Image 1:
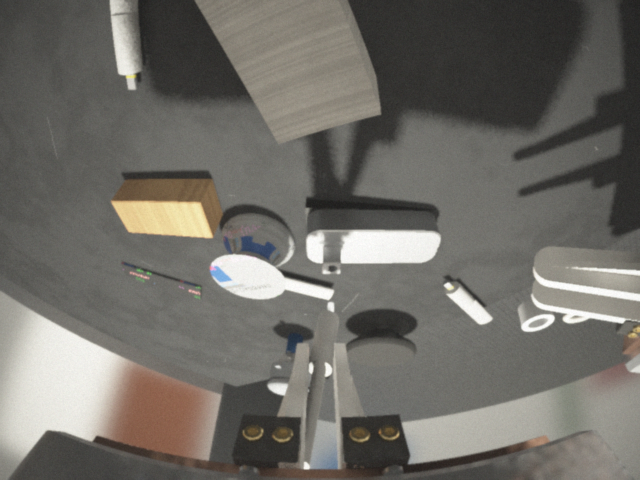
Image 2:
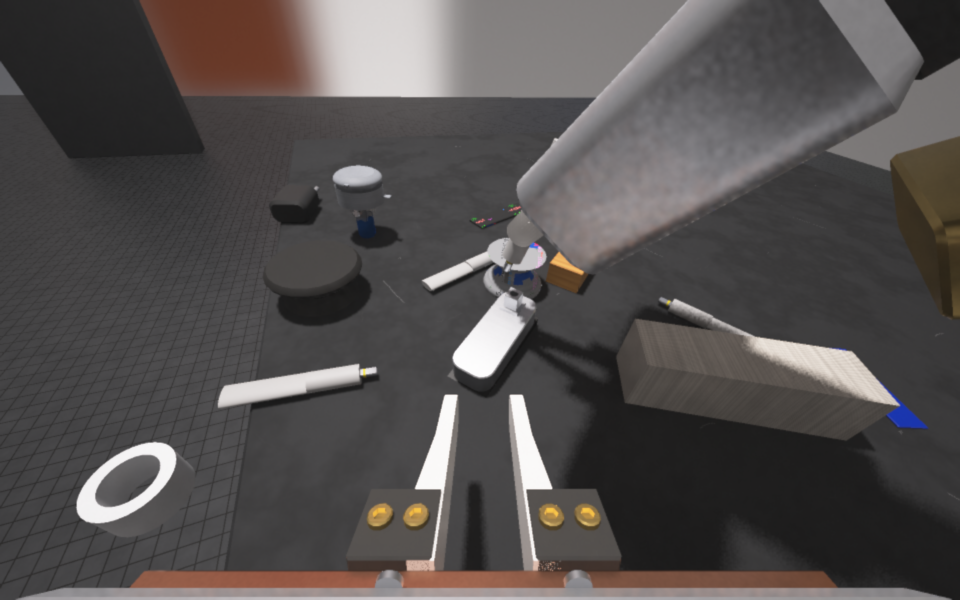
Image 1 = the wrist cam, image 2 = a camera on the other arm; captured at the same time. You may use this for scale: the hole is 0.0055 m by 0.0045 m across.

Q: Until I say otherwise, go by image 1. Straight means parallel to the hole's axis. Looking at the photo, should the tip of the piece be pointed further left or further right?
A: It should be pointed further left.
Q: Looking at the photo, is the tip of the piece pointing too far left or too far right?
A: It's pointing too far right.
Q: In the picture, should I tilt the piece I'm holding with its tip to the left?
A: Yes
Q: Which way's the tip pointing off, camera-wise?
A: Away from the camera.
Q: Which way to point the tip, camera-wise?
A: Toward the camera.
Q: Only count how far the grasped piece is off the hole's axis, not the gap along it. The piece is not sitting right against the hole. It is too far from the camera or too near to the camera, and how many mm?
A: Too far from the camera, by 7 mm.
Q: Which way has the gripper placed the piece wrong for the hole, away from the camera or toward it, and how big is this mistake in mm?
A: Away from the camera, 7 mm.
